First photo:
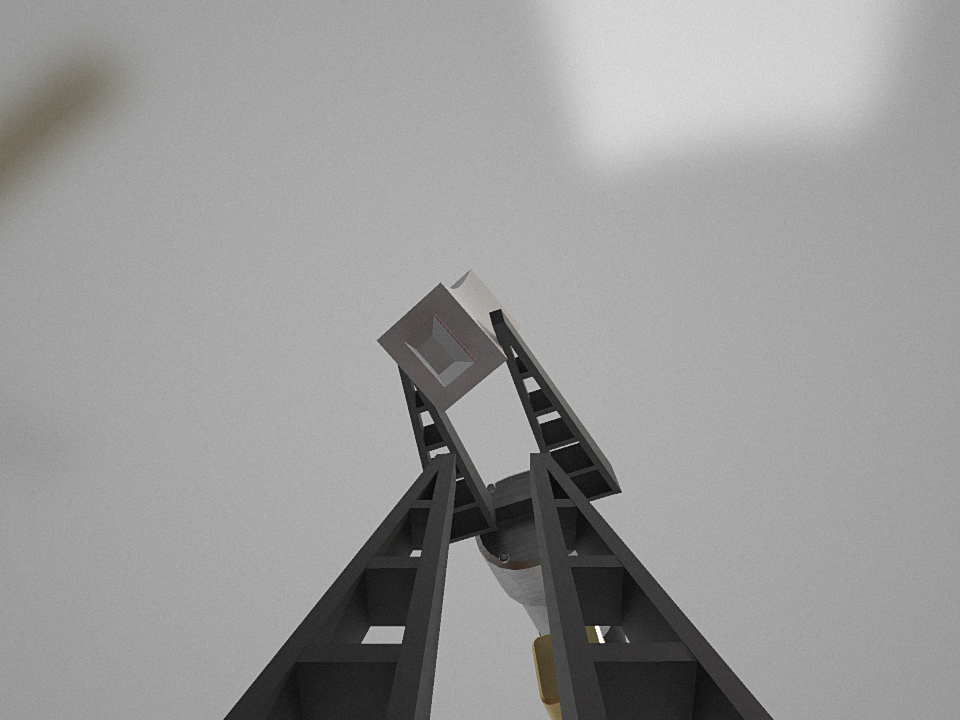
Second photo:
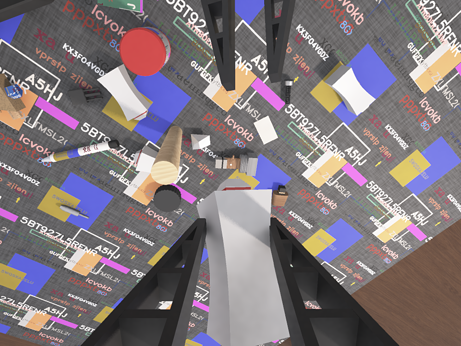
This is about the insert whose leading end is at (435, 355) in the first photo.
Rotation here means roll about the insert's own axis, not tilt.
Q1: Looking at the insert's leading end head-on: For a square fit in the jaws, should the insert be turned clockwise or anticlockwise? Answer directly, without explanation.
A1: clockwise
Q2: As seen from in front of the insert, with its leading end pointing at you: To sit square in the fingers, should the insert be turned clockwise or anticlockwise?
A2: clockwise
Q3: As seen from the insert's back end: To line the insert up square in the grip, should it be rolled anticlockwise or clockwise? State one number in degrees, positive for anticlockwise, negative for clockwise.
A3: 22
